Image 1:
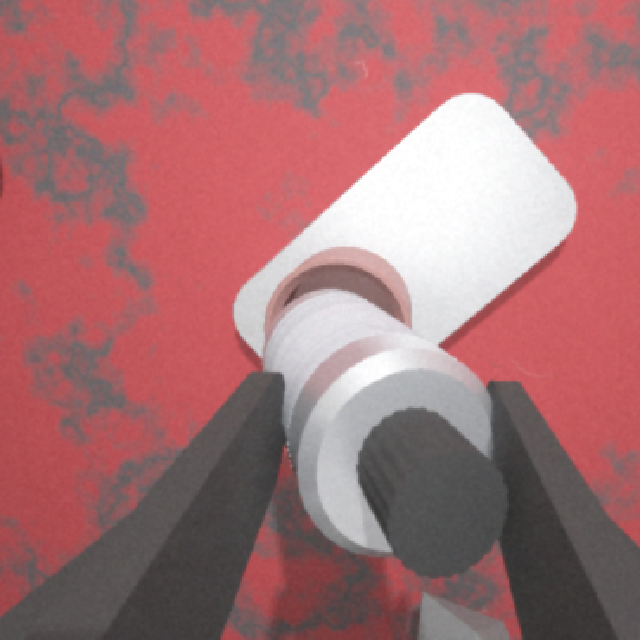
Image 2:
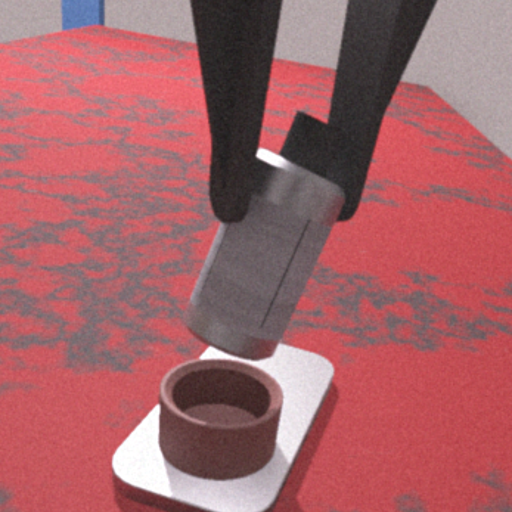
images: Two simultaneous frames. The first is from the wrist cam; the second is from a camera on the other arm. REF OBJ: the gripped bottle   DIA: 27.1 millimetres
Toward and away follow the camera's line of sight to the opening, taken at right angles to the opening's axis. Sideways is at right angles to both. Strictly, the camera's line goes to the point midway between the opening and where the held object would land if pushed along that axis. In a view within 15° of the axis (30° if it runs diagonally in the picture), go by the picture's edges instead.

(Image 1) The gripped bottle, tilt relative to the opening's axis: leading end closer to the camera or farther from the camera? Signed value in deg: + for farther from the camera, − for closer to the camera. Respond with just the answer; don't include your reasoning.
12

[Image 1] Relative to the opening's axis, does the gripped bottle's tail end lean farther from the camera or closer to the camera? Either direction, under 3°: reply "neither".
closer

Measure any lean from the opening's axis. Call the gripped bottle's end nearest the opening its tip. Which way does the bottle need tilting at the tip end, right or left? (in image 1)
Right

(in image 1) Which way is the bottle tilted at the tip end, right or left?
Left

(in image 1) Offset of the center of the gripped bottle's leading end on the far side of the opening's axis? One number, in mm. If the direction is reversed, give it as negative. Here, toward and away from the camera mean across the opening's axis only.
-0.6
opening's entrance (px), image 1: (337, 331)
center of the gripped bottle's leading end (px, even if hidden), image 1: (326, 350)
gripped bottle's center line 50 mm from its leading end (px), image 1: (408, 459)
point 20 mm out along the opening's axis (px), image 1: (323, 360)
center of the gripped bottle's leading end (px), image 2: (226, 341)
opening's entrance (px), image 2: (222, 389)
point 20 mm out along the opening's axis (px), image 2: (228, 330)
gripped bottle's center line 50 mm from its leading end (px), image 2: (300, 170)
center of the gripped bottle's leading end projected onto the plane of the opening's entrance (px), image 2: (221, 388)
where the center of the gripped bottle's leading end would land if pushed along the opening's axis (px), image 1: (337, 328)
